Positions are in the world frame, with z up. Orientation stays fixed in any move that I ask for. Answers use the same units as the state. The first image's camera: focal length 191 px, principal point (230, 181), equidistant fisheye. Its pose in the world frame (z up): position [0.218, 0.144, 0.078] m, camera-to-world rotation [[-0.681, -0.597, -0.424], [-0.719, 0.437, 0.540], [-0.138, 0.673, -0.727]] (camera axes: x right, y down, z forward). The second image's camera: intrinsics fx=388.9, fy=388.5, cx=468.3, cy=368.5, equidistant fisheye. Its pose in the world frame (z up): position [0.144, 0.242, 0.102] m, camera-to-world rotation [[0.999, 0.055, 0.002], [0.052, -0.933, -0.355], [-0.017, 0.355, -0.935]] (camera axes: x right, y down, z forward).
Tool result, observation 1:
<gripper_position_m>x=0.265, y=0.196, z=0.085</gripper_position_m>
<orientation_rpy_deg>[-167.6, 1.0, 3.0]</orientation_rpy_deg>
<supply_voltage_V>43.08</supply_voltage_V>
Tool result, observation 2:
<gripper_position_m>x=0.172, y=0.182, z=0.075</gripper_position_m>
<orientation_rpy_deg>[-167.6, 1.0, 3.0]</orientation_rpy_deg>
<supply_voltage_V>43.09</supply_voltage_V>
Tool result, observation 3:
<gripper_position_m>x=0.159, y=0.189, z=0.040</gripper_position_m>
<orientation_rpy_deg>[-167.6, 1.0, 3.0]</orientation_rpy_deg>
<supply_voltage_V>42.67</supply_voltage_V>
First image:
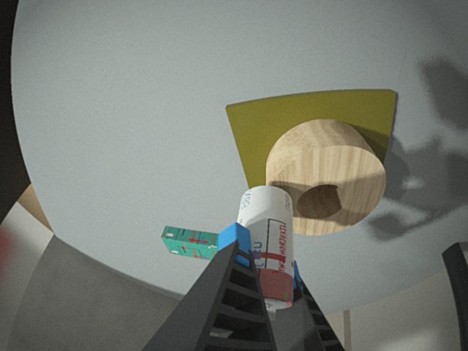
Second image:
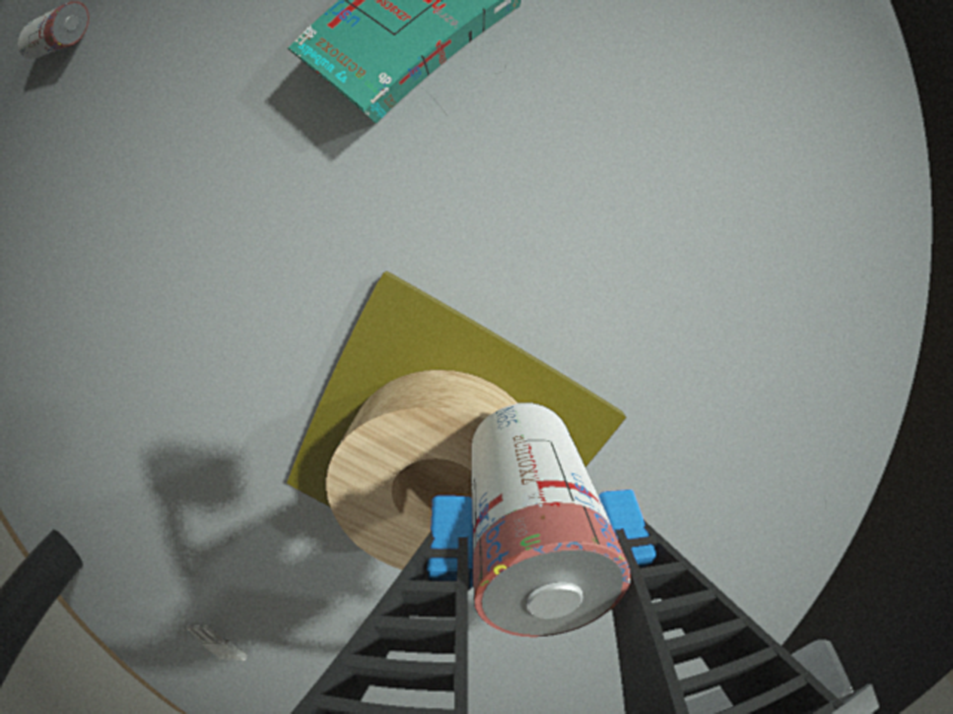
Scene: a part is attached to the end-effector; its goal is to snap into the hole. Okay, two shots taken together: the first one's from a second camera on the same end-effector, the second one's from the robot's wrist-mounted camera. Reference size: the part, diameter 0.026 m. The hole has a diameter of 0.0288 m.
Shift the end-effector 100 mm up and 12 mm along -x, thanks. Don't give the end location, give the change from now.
x=-0.012, y=0.000, z=0.100
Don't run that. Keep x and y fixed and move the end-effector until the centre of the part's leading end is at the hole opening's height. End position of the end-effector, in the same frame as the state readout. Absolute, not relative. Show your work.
Now at x=0.159, y=0.189, z=0.040
Move by x=0.000, y=0.000, z=-0.004
x: 0.159 + 0.000 = 0.159
y: 0.189 + 0.000 = 0.189
z: 0.040 - 0.004 = 0.036
Answer: x=0.159, y=0.189, z=0.036
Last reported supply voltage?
42.67 V
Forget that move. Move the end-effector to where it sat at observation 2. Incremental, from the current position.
x=0.013, y=-0.007, z=0.035
